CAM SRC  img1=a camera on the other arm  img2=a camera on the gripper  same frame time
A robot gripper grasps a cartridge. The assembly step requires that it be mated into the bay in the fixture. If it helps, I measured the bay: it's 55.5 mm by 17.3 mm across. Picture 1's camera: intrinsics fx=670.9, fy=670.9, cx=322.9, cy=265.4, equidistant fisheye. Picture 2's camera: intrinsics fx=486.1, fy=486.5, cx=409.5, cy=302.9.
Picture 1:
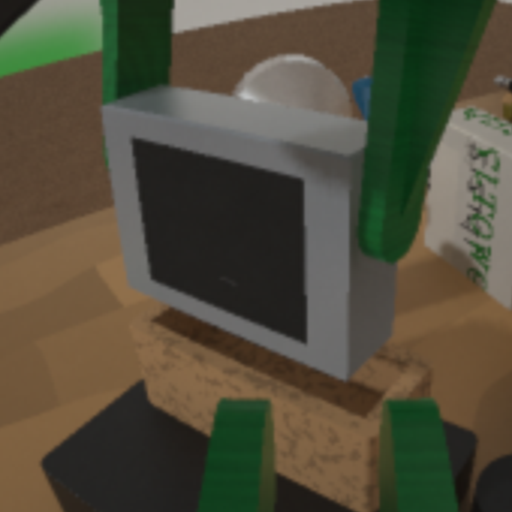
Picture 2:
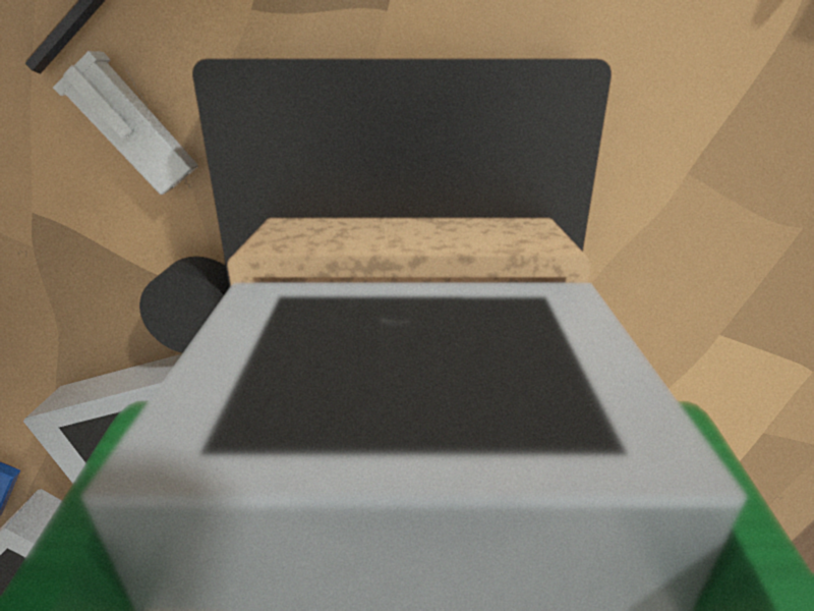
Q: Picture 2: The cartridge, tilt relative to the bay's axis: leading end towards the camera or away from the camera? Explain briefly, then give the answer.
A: Leading end at (412, 325)
30 mm back along its center line: (413, 472)
If it were straight, that would be at (413, 461)
The difference has a component of 11.3 px away from the camera
At about 7.15 px/mm, that's 11.3 / 7.15 = 1.6 mm
Its rear end leans asin(1.6 / 30) = 3° that way, so its leading end points towards the camera
So: towards
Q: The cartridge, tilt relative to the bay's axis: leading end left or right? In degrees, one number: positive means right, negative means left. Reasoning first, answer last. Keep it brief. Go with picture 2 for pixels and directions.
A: Leading end at (412, 325)
30 mm back along its center line: (413, 472)
If it were straight, that would be at (413, 461)
The difference has a component of 0.2 px left
At about 9.47 px/mm, that's 0.2 / 9.47 = 0.0 mm
Its rear end leans asin(0.0 / 30) = 0° that way
So: 0
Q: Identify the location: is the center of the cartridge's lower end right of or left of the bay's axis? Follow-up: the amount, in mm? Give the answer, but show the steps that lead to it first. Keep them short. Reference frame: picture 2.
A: Leading end at (412, 325), bay at (409, 320)
Gap along the axis ≈ 10.7 mm
Pushed straight in, it lands at (412, 297)
Its miss has a component of 2.6 px right
Scale that way ≈ 5.48 px/mm
Offset = 2.6 / 5.48 = 0.5 mm
So: right, 0.5 mm
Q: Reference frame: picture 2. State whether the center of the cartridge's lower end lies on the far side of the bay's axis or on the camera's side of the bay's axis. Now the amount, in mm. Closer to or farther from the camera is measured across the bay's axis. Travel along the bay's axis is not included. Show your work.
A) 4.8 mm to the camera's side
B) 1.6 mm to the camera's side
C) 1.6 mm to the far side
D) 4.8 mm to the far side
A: Picture 2: leading end at (412, 325), bay at (409, 320)
Picture 1: leading end at (250, 312), bay at (271, 342)
Let g be the gap along the axis, d the offset away from picture 2's camera, and s the offset to the right in picture 2
s ≈ 0.5 mm
In picture 2 it looks 0.8 mm out along the axis: 0.47 g + 0.88 d - 0.01 s = 0.8
In picture 1 it looks 6.3 mm out along the axis: 0.78 g + 0.47 d + 0.41 s = 6.3
Solving: g = 10.7 mm, d = -4.8 mm
So: A
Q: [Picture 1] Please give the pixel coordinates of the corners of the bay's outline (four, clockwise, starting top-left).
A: (150, 321), (201, 283), (409, 364), (364, 418)
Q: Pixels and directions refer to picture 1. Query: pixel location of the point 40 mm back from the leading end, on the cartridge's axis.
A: (237, 113)
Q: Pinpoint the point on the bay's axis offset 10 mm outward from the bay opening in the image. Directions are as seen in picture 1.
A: (267, 303)
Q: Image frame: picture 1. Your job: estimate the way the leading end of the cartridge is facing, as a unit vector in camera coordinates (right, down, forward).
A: [0.01, 0.86, 0.50]
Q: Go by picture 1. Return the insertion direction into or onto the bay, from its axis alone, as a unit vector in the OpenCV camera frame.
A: [0.04, 0.84, 0.54]
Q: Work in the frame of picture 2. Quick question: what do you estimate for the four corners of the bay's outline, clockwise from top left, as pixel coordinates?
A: (252, 277), (566, 277), (553, 360), (264, 360)
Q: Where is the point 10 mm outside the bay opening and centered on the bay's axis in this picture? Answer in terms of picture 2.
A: (409, 348)
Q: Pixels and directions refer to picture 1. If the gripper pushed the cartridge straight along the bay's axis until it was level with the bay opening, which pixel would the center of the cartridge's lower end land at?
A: (256, 354)
